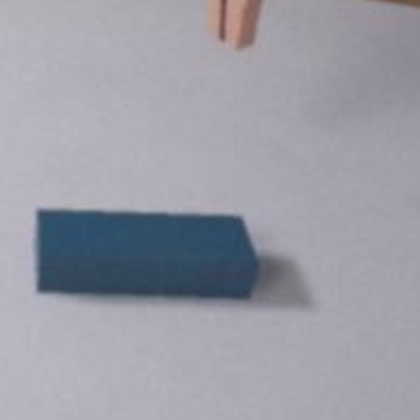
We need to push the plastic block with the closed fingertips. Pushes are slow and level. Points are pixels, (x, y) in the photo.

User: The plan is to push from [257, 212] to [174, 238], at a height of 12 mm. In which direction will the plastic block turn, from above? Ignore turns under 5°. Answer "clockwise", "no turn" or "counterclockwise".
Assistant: clockwise
